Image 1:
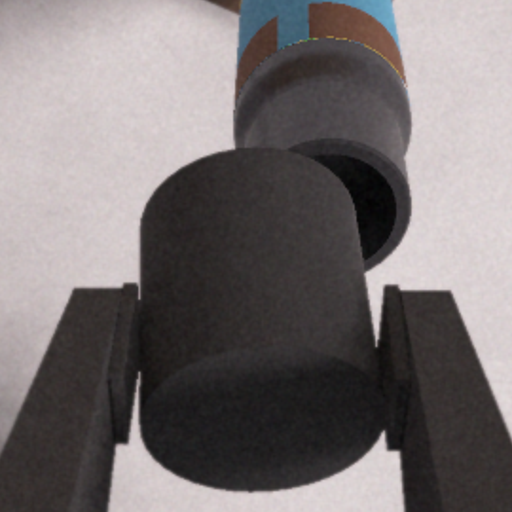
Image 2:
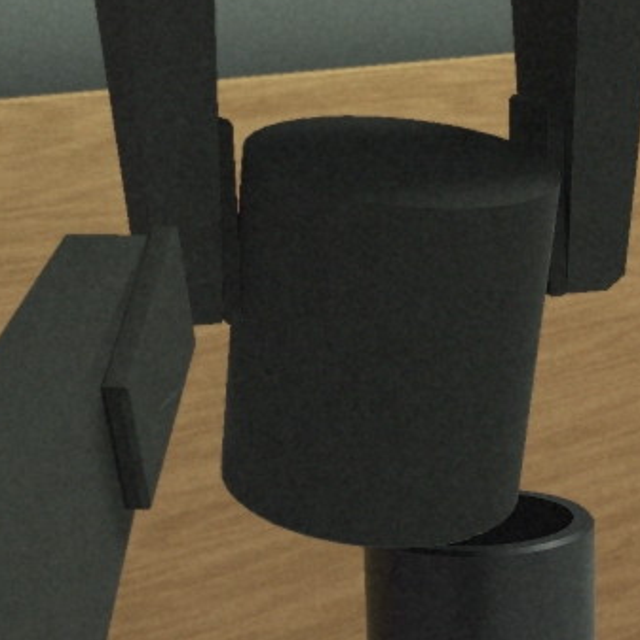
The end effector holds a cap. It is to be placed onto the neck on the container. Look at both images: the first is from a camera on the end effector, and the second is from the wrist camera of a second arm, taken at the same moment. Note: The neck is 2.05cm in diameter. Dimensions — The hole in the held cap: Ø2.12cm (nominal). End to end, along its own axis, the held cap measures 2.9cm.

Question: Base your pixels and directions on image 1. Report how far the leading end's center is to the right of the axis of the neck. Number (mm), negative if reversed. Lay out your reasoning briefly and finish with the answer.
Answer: Leading end at (246, 229), neck at (326, 215)
Gap along the axis ≈ 4.2 mm
Pushed straight on, it lands at (247, 211)
Its miss has a component of 78.9 px to the left
Scale that way ≈ 8.23 px/mm
Offset = 78.9 / 8.23 = 9.6 mm
So: -9.6

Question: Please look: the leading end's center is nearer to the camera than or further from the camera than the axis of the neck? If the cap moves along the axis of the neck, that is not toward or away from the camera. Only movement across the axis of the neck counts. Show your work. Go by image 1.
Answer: Image 1: leading end at (246, 229), neck at (326, 215)
Image 2: leading end at (369, 481), neck at (478, 518)
Let g be the gap along the axis, d the offset away from image 1's camera, and s the offset to the right in image 1
s ≈ -9.6 mm
In image 1 it looks 0.9 mm out along the axis: 0.53 g + 0.84 d + 0.05 s = 0.9
In image 2 it looks 3.4 mm out along the axis: 0.96 g - 0.26 d + 0.1 s = 3.4
Solving: g = 4.3 mm, d = -1.0 mm
So: nearer

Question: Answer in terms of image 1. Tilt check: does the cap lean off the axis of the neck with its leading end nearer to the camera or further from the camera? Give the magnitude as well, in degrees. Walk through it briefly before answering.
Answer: If it were straight, the cap would be seen about 33° from end-on
It's seen about 44° from end-on
Its rear end leans 44 - 33 = 11° further from the camera, so its leading end points nearer to the camera
So: nearer, 11°

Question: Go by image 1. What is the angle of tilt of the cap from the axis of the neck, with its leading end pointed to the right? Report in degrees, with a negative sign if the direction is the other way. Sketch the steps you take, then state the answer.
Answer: Leading end at (246, 229)
20 mm back along its center line: (256, 358)
If it were straight, that would be at (242, 332)
The difference has a component of 12.7 px to the right
At about 9.26 px/mm, that's 12.7 / 9.26 = 1.4 mm
Its rear end leans asin(1.4 / 20) = 4° that way, so its leading end points to the left
So: -4
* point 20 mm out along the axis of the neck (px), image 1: (332, 314)
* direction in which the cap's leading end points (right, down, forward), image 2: [-0.10, 0.91, 0.41]
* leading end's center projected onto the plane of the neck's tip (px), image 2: (371, 528)
